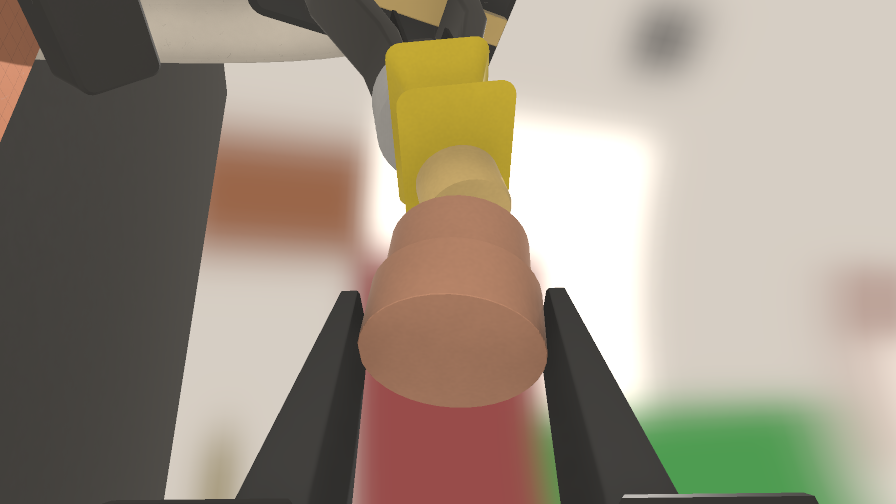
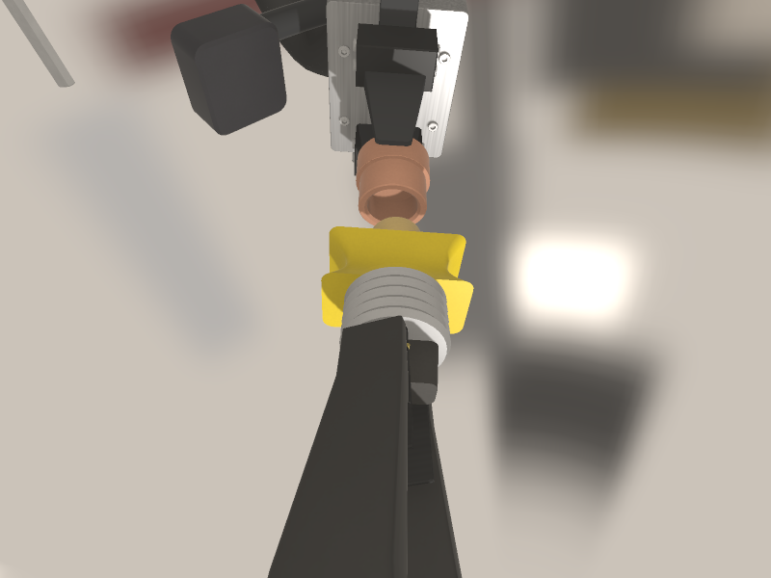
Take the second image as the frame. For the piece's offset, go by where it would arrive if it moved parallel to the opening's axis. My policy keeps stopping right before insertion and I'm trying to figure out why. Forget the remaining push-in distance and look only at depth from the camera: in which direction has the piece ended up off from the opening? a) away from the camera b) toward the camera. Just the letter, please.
a

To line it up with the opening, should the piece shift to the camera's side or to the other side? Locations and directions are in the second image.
the camera's side

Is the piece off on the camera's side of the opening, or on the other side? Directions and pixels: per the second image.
the other side

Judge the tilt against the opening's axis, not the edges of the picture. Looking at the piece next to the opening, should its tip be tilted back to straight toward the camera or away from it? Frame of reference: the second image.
Its tip should be tilted back toward the camera.

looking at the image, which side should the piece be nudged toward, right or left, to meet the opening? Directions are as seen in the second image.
left

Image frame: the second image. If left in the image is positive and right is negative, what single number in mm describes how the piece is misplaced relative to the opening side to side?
-1 mm

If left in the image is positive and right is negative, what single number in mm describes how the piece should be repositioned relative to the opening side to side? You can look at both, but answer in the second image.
+1 mm
